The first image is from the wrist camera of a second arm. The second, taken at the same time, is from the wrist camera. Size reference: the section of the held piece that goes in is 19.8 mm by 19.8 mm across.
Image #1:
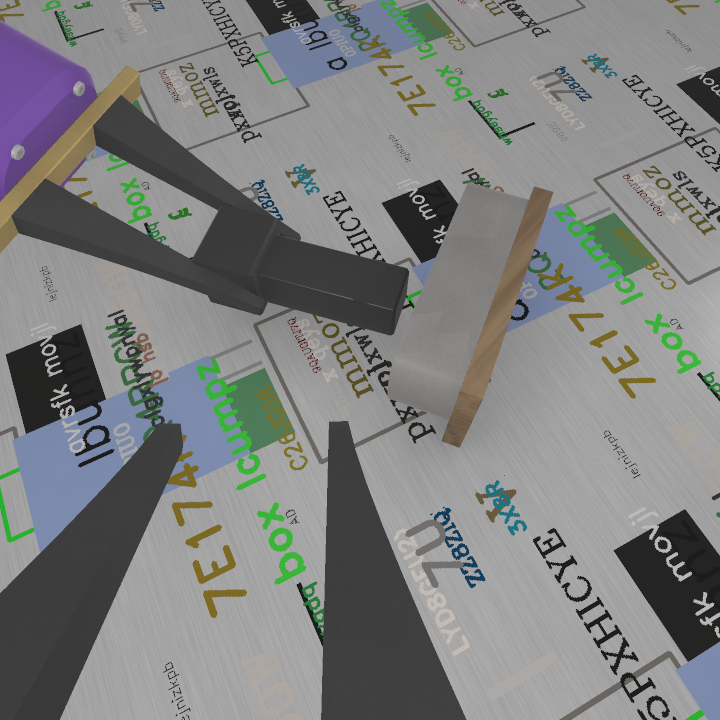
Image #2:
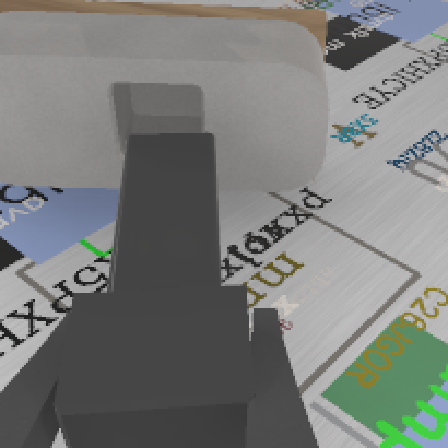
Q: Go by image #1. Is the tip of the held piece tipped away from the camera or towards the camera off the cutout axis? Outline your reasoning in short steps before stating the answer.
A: Tip at (401, 303)
50 mm back along its center line: (277, 270)
If it were straight, that would be at (281, 262)
The difference has a component of 2.1 px towards the camera
At about 0.92 px/mm, that's 2.1 / 0.92 = 2.3 mm
Its rear end leans asin(2.3 / 50) = 3° that way, so its tip points away from the camera
=> Away

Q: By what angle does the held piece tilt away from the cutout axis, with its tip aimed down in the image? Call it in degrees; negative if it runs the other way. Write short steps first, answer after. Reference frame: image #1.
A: Tip at (401, 303)
50 mm back along its center line: (277, 270)
If it were straight, that would be at (281, 262)
The difference has a component of 8.7 px down in the image
At about 2.58 px/mm, that's 8.7 / 2.58 = 3.4 mm
Its rear end leans asin(3.4 / 50) = 4° that way, so its tip points up in the image
=> -4

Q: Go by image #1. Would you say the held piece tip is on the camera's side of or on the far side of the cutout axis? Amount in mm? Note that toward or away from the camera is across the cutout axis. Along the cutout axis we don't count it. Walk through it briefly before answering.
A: Image #1: tip at (401, 303), cutout at (427, 292)
Image #2: tip at (174, 167), cutout at (159, 124)
Let g be the gap along the axis, d the offset away from image #1's camera, and s the offset downward in image #1
s ≈ 6.7 mm
In image #1 it looks 7.9 mm out along the axis: 0.99 g - 0.1 d = 7.9
In image #2 it looks 8.8 mm out along the axis: 0.55 g + 0.8 d + 0.24 s = 8.8
Solving: g = 8.3 mm, d = 3.3 mm
=> Far side, 3.3 mm

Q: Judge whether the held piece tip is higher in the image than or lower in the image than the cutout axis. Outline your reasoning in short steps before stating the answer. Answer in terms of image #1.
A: Tip at (401, 303), cutout at (427, 292)
Gap along the axis ≈ 8.3 mm
Pushed straight in, it lands at (422, 310)
Its miss has a component of 18.2 px down in the image
Scale that way ≈ 2.73 px/mm
Offset = 18.2 / 2.73 = 6.7 mm
=> Lower
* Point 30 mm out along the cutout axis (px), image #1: (351, 267)
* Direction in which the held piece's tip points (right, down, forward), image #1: [0.95, 0.27, -0.14]
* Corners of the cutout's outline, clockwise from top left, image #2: (110, 85), (200, 87), (203, 160), (121, 158)
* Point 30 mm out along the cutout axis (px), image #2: (141, 203)
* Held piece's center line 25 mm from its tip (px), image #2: (171, 236)
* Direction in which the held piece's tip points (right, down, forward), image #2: [-0.12, -0.65, 0.75]
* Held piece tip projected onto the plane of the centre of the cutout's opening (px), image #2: (177, 147)

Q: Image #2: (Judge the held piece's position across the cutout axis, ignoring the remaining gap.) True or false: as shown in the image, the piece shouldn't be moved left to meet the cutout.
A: False

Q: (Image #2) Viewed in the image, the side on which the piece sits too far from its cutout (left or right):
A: Right
